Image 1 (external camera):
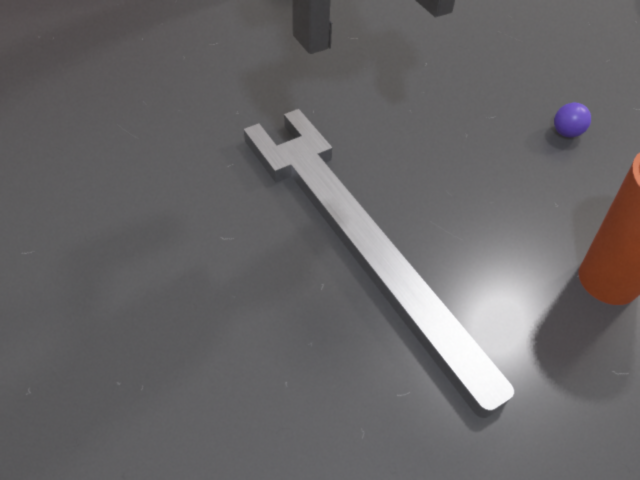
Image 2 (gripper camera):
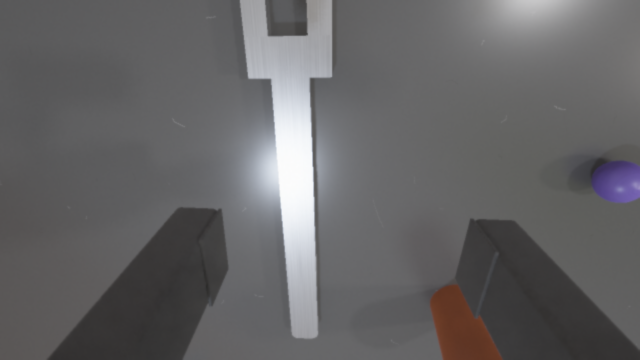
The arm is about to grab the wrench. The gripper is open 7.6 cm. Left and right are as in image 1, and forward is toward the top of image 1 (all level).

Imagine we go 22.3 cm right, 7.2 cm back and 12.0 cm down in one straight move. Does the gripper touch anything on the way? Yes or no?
Yes
